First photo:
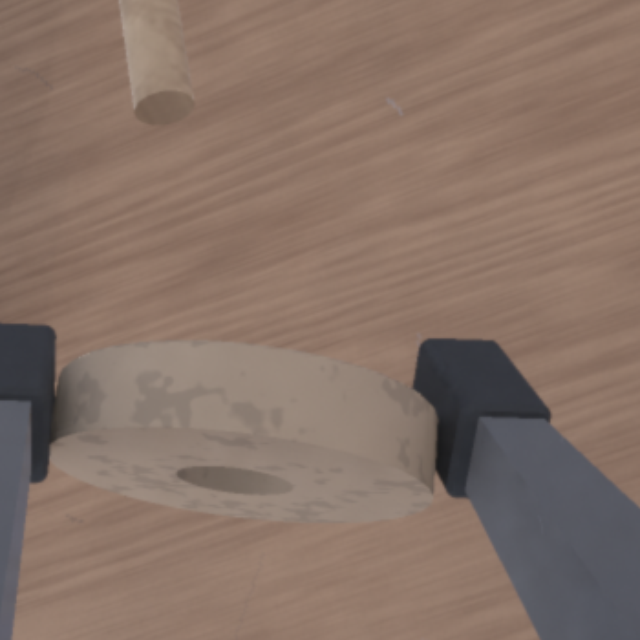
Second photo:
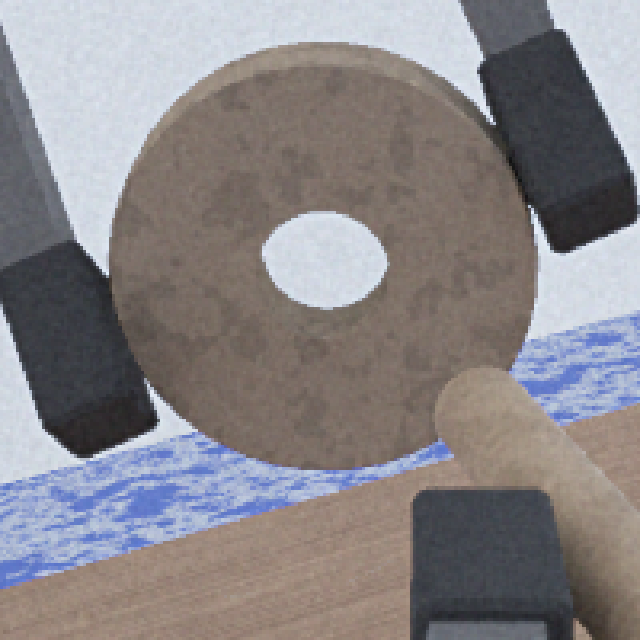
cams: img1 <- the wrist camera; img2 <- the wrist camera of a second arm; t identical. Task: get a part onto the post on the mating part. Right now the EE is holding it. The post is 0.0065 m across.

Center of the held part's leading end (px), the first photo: (242,403)
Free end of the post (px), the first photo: (164,108)
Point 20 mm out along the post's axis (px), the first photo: (189,276)
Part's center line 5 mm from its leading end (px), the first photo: (237,454)
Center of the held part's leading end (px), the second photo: (323,276)
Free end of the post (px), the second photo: (480,412)
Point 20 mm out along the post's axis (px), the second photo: (404,321)
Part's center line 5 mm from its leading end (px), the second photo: (325,257)
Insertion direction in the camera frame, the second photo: [0.25, 0.37, -0.89]
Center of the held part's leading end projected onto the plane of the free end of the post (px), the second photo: (435,422)
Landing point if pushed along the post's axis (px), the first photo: (193,101)

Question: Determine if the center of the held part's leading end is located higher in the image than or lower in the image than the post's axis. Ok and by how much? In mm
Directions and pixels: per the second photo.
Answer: 0.4 mm lower

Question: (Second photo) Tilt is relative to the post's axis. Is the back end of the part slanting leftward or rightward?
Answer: It slants rightward.

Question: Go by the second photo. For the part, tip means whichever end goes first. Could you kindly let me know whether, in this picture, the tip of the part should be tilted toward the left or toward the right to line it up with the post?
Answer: The tip should be tilted toward the right.

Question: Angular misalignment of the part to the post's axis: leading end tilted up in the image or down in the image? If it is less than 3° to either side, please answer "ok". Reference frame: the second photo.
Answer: ok
